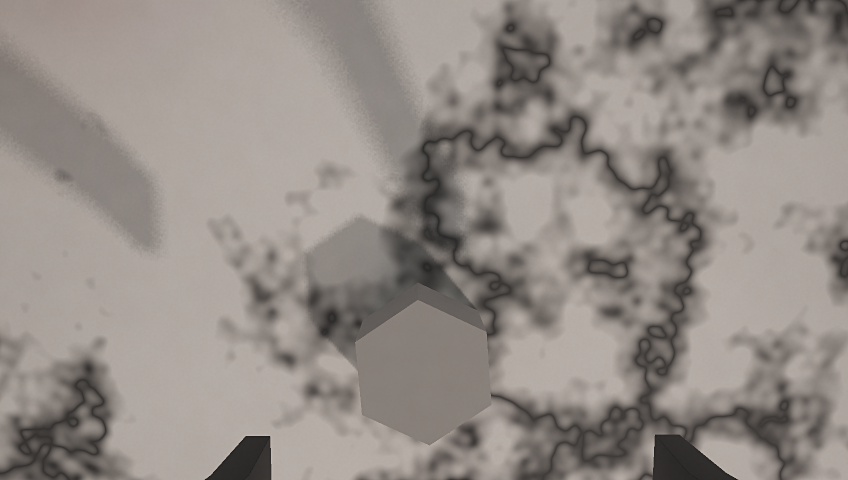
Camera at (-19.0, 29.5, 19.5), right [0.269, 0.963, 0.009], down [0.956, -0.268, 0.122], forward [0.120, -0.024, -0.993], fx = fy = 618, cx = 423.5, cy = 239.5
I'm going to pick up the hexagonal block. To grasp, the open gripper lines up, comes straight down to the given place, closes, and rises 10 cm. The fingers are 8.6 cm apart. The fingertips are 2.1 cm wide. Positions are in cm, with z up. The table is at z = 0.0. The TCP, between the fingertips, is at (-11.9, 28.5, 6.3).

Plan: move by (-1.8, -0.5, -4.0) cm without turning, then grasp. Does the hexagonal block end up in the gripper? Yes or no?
Yes
